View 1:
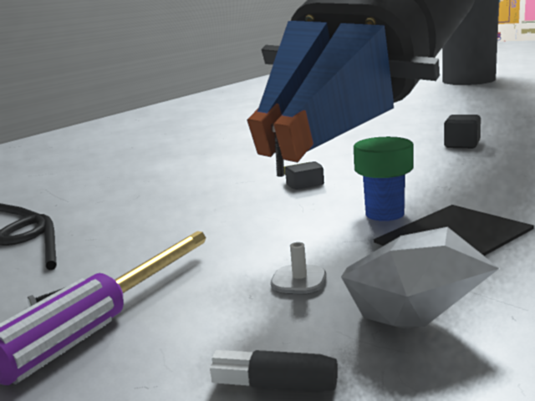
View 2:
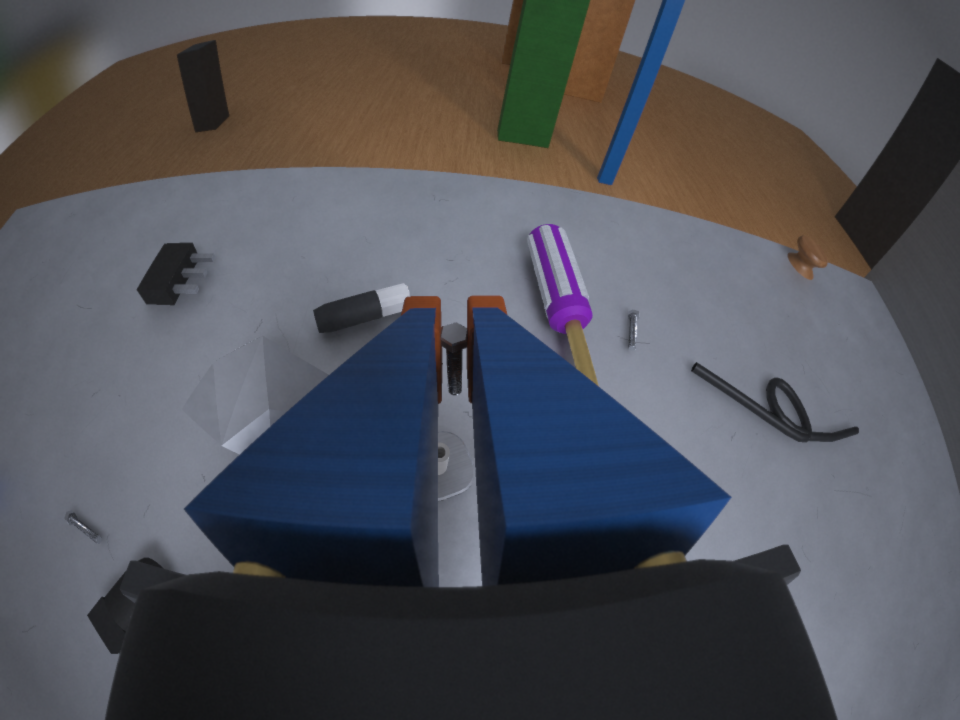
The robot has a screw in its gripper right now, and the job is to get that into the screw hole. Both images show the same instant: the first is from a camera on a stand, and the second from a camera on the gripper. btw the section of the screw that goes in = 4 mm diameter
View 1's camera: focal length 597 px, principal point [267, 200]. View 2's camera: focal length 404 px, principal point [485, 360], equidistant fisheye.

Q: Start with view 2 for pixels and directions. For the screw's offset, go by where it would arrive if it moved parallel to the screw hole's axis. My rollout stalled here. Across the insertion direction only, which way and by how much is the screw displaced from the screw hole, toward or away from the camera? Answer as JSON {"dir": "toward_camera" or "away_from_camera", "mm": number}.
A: {"dir": "away_from_camera", "mm": 5.7}
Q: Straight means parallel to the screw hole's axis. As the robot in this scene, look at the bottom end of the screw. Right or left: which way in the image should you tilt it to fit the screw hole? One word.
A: left
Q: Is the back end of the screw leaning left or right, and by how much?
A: Left, 5°
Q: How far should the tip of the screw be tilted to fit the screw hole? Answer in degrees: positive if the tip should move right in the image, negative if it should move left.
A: -5°
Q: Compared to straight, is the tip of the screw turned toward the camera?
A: Yes
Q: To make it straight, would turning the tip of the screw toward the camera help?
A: No
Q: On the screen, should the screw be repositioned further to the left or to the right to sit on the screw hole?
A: It should be repositioned further to the left.
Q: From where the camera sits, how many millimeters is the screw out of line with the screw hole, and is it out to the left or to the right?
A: 1.8 mm, to the right
